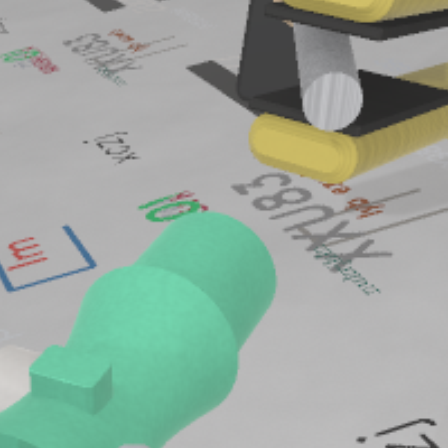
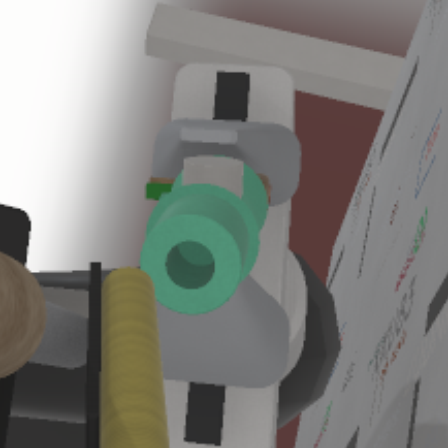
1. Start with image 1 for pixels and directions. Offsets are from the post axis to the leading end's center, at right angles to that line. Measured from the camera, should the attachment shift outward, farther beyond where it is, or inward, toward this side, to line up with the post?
Inward

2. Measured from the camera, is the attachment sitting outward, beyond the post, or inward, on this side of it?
Outward

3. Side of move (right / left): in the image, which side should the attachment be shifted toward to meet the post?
Right

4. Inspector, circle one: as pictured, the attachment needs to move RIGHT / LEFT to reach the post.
Right

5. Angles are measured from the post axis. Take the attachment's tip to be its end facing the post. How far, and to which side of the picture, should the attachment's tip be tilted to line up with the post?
21° to the left

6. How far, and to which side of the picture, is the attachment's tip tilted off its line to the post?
21° to the right

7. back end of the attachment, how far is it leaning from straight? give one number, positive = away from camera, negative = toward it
-4°

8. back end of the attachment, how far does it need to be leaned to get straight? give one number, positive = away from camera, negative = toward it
+4°
